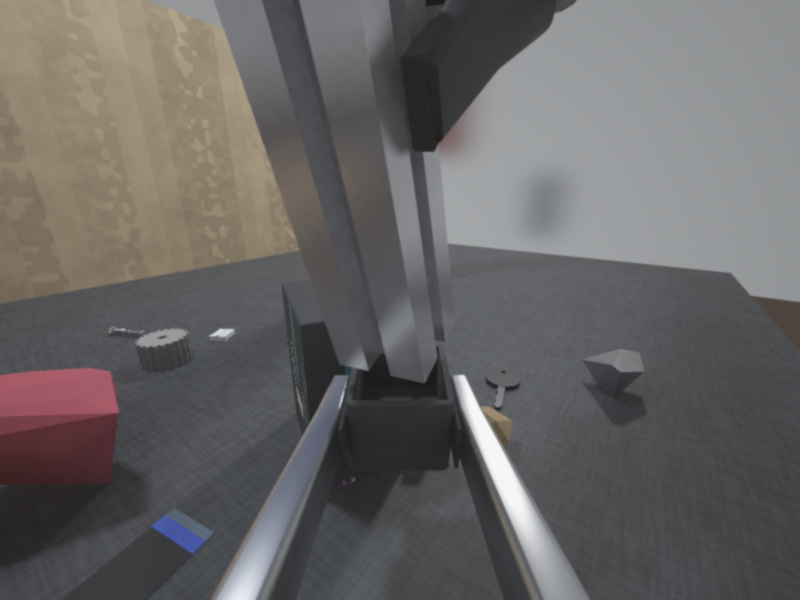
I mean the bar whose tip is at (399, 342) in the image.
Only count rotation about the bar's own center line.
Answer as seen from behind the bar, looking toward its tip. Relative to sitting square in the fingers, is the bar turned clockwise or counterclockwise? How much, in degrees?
3° clockwise

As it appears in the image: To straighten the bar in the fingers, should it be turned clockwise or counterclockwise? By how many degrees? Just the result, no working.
3° counterclockwise
